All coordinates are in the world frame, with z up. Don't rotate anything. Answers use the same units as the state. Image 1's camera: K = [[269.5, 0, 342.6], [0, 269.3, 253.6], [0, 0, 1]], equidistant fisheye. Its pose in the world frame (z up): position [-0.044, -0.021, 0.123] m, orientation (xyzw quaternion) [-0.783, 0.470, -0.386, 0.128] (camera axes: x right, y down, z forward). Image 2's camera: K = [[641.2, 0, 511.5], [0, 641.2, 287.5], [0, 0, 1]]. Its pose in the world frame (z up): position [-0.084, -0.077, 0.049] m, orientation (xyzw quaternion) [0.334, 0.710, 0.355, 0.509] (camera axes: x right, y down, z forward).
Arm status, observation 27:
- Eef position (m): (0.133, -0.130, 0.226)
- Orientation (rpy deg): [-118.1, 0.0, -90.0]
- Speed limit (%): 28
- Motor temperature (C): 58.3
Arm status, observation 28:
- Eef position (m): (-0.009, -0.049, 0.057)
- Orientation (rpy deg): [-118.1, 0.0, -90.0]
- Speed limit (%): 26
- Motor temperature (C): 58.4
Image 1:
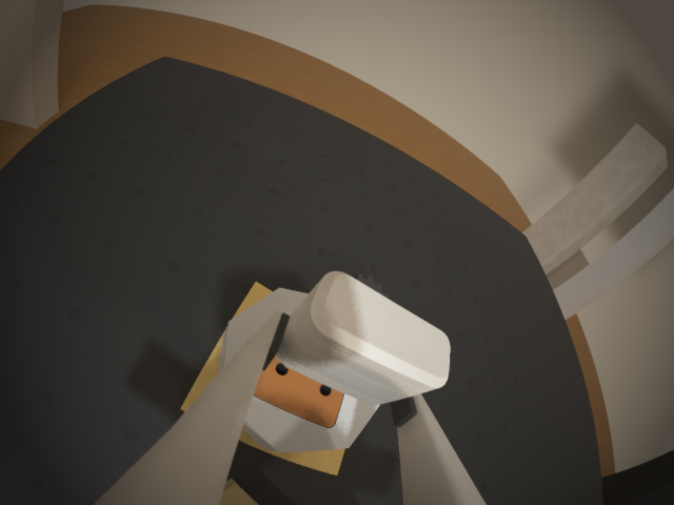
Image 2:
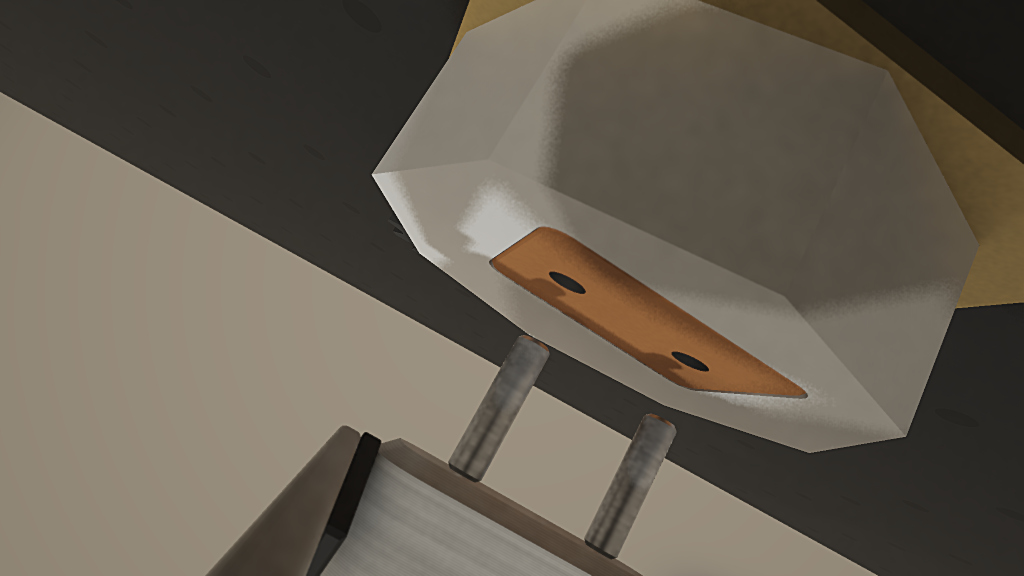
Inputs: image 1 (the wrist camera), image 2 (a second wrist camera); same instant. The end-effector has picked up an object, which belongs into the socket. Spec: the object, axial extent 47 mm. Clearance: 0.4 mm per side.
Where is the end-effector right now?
(-0.009, -0.049, 0.057)
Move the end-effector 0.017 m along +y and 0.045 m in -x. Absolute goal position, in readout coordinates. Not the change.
(-0.054, -0.032, 0.057)
